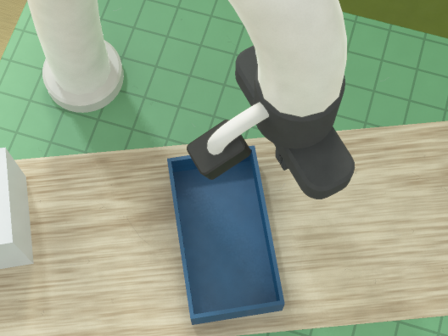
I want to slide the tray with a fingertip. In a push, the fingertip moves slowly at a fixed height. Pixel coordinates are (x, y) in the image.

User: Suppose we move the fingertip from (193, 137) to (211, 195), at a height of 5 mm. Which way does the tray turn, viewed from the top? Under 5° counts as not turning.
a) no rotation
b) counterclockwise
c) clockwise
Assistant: a
